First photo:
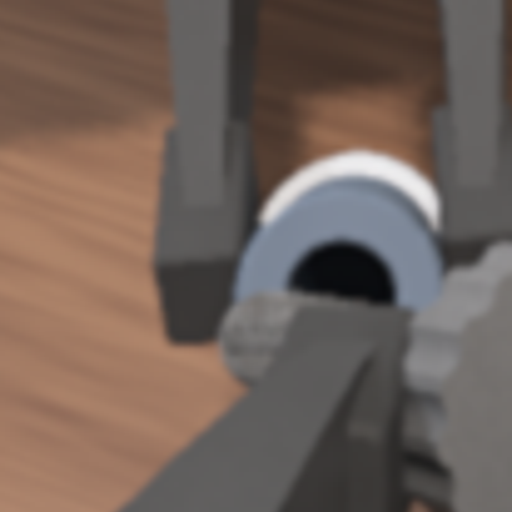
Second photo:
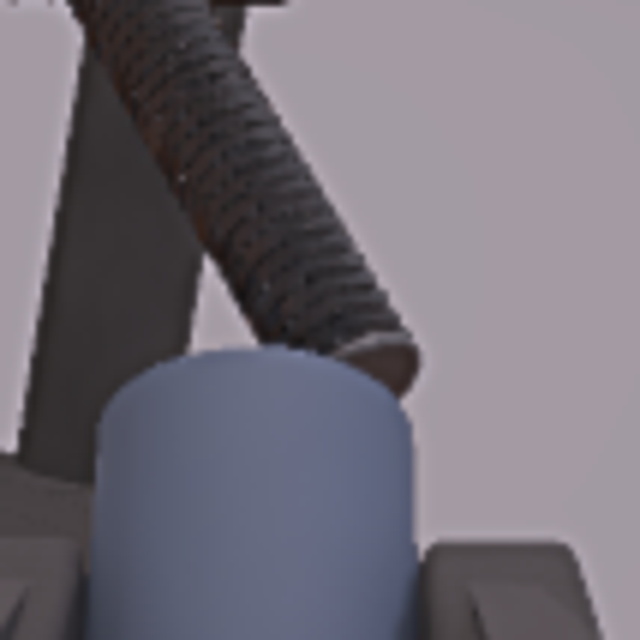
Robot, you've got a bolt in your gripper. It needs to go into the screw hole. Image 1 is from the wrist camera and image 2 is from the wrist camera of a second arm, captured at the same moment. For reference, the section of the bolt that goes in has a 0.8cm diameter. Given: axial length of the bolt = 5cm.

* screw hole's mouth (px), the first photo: (341, 295)
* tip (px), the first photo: (266, 340)
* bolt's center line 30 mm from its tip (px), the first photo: (434, 378)
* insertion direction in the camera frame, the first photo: [-0.13, 0.01, 0.99]
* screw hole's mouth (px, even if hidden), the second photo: (256, 435)
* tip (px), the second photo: (362, 388)
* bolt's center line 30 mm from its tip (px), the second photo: (153, 30)
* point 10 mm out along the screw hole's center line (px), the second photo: (259, 285)
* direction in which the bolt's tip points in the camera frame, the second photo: [0.42, 0.71, -0.56]
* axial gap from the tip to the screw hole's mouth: 4.9 mm
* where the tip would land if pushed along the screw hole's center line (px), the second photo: (363, 463)
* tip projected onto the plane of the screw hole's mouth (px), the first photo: (271, 332)
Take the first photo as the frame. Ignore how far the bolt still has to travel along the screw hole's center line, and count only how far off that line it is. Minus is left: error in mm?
-5.6 mm
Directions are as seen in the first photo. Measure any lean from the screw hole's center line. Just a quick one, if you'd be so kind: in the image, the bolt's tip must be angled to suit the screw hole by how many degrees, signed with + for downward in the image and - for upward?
-2°
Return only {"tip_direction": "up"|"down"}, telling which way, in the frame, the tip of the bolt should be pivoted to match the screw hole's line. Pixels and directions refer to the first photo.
{"tip_direction": "up"}
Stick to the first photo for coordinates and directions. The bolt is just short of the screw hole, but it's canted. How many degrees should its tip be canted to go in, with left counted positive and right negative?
-25°
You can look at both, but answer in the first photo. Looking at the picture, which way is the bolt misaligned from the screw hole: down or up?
Down
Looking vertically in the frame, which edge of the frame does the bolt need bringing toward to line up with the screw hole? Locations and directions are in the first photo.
The top edge
